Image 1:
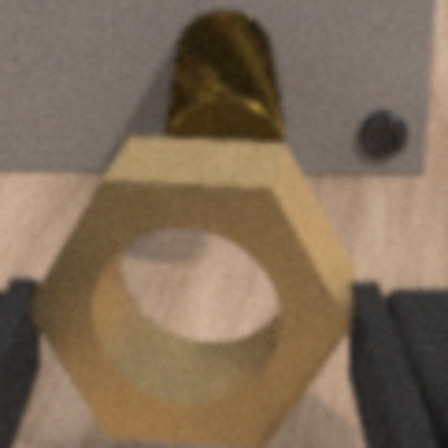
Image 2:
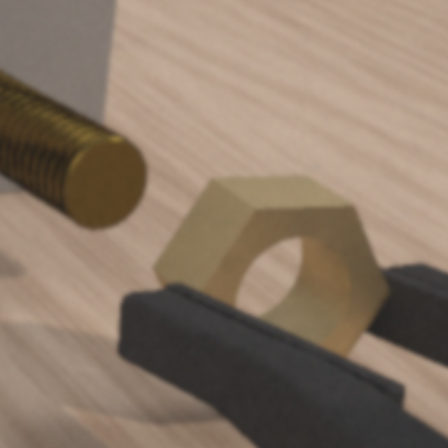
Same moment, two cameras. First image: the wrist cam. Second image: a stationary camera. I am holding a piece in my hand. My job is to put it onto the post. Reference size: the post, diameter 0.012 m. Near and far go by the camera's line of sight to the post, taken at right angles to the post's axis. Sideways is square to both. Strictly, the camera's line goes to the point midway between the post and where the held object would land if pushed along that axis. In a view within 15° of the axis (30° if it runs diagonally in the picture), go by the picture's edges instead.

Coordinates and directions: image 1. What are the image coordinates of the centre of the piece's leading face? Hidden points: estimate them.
(207, 263)

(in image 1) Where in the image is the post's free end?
(224, 156)

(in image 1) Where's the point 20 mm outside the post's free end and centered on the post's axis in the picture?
(224, 230)

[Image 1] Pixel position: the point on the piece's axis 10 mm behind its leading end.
(186, 317)

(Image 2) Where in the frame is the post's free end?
(107, 184)

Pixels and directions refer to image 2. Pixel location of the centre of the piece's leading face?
(246, 262)

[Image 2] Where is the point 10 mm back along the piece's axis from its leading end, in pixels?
(292, 297)

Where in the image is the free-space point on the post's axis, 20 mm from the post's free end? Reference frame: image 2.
(203, 240)

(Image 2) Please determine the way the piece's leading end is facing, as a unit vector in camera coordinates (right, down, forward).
[-0.31, -0.27, 0.91]

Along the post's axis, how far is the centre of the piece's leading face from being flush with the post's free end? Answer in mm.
30.0 mm

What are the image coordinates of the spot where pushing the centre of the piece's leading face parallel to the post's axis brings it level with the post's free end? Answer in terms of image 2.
(99, 176)

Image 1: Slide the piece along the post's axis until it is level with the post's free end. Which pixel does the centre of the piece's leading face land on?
(210, 145)

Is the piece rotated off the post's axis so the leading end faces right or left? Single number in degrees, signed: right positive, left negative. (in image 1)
7

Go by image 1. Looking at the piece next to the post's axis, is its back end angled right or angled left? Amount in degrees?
left, 7 degrees

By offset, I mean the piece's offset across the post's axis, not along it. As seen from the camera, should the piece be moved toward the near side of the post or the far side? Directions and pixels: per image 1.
far

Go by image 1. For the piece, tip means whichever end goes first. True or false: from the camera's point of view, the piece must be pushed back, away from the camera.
True

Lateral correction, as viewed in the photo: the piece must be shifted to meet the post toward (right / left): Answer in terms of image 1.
Right

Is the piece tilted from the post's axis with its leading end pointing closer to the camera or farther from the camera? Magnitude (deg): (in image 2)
farther, 6 degrees
